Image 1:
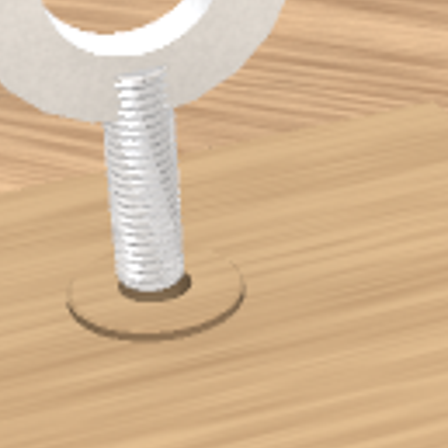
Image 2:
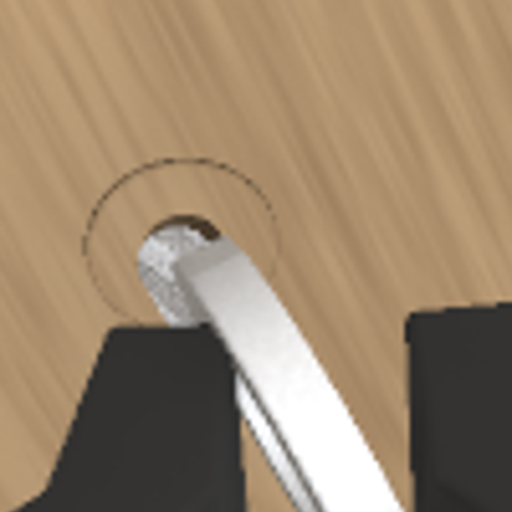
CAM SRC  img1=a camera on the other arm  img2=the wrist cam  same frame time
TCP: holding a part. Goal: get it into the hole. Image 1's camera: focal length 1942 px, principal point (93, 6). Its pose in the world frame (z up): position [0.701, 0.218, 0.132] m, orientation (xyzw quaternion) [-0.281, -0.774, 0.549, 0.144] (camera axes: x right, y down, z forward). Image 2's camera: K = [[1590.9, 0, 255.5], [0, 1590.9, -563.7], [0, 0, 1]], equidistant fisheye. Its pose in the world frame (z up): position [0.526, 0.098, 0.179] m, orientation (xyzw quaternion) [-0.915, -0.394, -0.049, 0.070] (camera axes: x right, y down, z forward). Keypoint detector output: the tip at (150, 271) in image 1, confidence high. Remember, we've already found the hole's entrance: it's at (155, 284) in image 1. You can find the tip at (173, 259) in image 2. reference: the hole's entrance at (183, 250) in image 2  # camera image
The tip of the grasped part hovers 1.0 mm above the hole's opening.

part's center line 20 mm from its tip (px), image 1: (139, 124)
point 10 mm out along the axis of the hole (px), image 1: (148, 205)
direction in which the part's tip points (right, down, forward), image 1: [0.08, 0.86, 0.50]
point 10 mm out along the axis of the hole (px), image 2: (194, 290)
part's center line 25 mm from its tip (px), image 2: (243, 359)
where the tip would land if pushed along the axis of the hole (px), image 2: (172, 256)
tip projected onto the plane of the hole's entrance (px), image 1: (150, 278)

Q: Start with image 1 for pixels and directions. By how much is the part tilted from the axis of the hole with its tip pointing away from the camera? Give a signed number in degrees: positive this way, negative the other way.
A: 9

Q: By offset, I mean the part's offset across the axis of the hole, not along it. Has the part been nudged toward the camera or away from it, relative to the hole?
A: Away from it

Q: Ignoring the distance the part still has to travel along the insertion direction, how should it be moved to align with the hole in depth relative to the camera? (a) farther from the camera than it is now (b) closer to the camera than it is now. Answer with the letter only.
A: b

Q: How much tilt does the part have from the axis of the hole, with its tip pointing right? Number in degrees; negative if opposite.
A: 0

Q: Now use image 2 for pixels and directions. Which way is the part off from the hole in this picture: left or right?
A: left

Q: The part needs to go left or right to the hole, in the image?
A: Right
